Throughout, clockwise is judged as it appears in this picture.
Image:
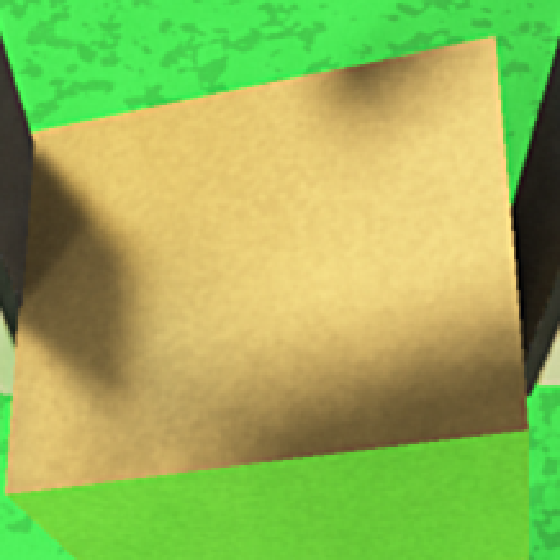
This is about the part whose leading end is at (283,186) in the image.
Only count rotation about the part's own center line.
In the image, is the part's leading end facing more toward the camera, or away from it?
Away
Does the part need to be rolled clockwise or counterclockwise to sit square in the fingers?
Clockwise
